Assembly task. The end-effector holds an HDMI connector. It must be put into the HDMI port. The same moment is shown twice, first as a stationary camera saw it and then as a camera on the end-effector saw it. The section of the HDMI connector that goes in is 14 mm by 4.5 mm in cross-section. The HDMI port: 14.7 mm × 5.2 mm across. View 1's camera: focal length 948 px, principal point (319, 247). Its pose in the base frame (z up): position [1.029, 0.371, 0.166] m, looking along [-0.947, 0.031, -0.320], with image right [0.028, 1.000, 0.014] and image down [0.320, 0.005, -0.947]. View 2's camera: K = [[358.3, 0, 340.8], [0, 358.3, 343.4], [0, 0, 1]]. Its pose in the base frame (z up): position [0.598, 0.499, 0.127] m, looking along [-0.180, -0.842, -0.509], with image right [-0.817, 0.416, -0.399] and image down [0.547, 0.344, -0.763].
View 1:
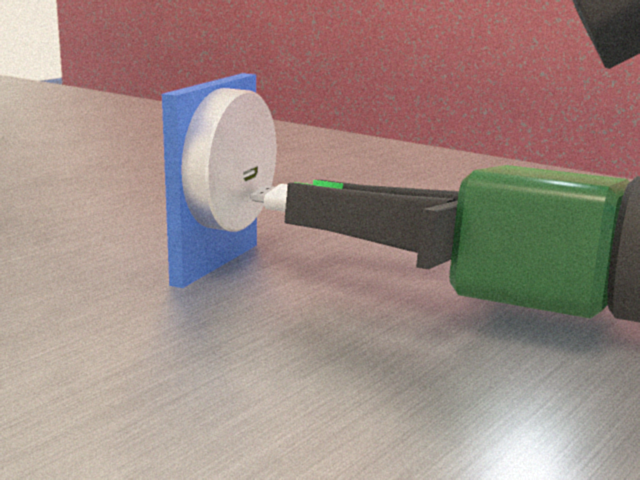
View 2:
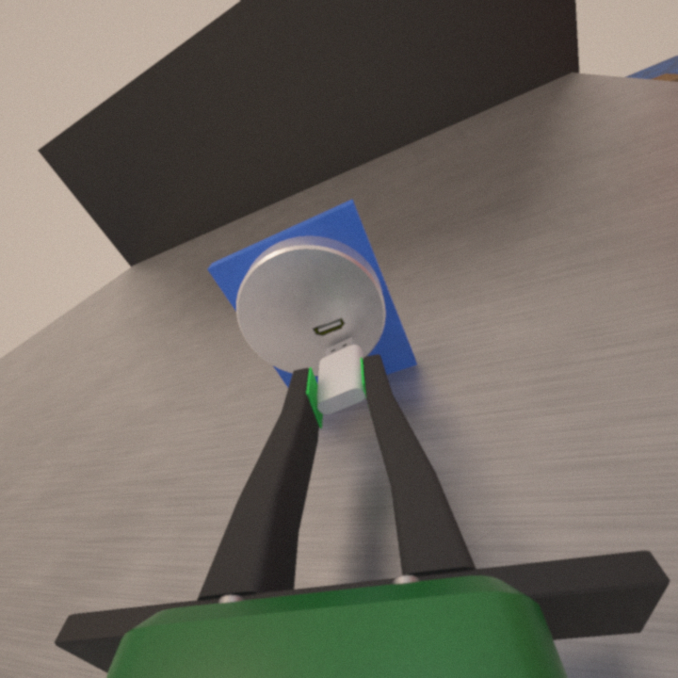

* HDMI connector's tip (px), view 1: (257, 193)
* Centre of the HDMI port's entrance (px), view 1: (250, 174)
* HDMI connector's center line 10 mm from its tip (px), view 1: (274, 196)
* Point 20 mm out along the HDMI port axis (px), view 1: (286, 179)
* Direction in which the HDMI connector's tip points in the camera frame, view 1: [-0.90, -0.15, 0.40]
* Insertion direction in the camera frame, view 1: [-0.90, -0.15, 0.40]
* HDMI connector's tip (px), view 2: (340, 346)
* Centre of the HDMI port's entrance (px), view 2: (329, 327)
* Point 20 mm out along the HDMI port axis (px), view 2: (328, 351)
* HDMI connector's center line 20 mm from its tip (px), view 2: (341, 372)
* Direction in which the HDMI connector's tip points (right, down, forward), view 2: [0.00, -0.55, 0.83]
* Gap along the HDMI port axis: 3 mm
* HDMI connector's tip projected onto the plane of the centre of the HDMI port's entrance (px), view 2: (340, 343)
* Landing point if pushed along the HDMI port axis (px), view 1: (252, 193)

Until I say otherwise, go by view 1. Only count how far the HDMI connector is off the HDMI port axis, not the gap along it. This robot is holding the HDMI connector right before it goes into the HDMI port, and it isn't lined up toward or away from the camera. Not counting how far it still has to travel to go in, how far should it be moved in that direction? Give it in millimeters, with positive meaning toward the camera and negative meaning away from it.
+4 mm

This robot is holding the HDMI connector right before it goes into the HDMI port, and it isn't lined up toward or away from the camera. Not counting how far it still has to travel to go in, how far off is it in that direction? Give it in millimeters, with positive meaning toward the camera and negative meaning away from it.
-4 mm

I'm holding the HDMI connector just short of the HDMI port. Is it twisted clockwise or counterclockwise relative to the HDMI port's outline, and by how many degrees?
Counterclockwise, 6 degrees.

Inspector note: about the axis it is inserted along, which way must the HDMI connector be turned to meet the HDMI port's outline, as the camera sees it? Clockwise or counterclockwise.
clockwise

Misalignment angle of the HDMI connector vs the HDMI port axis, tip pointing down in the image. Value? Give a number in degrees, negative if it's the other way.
0
